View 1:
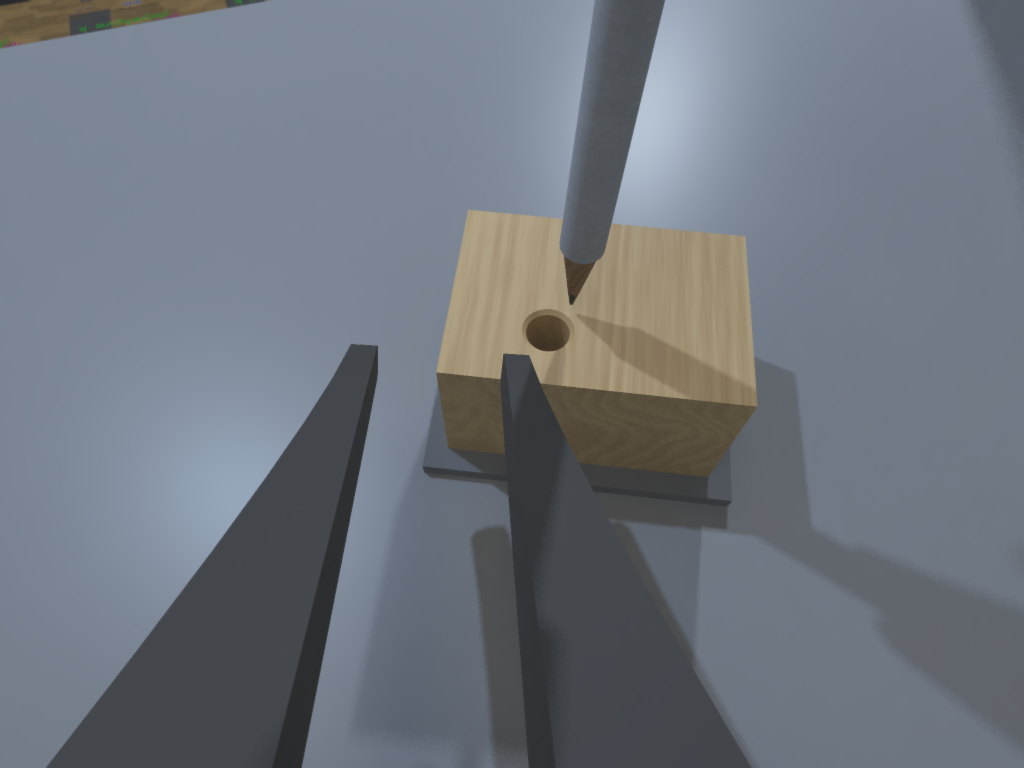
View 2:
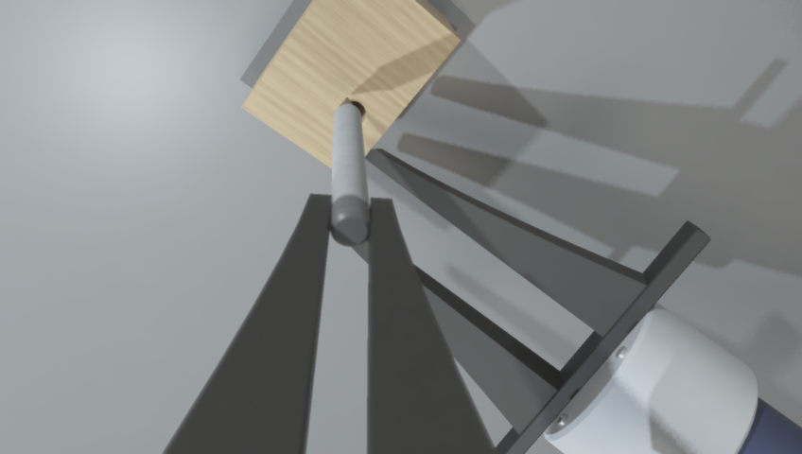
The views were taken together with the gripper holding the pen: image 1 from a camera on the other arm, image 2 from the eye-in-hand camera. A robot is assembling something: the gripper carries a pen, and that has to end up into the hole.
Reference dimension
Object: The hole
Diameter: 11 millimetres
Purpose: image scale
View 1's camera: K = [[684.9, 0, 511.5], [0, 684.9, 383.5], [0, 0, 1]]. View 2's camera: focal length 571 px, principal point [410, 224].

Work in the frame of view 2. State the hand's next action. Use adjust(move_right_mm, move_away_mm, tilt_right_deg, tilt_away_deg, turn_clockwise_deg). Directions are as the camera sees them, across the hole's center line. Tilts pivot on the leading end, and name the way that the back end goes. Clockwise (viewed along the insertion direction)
adjust(2.9, 7.6, -2, 0, 0)
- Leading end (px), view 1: [571, 303]
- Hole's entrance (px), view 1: [548, 330]
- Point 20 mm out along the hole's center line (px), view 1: [553, 280]
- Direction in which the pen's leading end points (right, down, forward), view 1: [-0.03, 0.46, 0.89]
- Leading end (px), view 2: [347, 98]
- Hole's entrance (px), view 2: [352, 114]
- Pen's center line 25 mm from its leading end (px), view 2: [347, 119]
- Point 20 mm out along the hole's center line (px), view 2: [351, 131]
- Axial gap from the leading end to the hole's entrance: 4 mm
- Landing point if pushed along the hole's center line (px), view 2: [347, 95]
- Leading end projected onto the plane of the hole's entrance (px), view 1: [570, 311]

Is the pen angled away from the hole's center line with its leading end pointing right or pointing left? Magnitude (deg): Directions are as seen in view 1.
1° left

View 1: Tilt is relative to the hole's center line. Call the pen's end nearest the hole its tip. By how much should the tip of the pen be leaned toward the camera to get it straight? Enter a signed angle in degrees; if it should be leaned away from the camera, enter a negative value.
2°

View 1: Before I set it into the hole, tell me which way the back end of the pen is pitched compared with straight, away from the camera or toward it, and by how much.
Toward the camera by 2°
